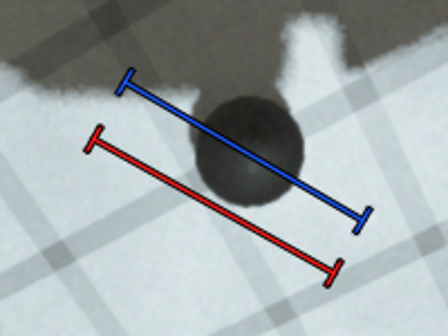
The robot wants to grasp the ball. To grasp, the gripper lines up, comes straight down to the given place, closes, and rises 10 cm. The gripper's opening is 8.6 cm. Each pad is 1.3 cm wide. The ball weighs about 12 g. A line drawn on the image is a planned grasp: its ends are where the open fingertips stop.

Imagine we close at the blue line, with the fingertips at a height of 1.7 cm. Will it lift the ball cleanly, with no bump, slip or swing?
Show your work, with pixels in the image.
Open fingertips: [125, 82] and [362, 220]
Way in: clear.
The fingers overlap it by 1.7 cm from their tips.
Width at the pads: 3.3 cm
Once gripped, the pads press on it head-on.
Weight: about 12 g
Center of mass: [249, 152], 0.1 cm horizontally from the middle of where it's gripped
The pads can hold that.
Answer: Yes.
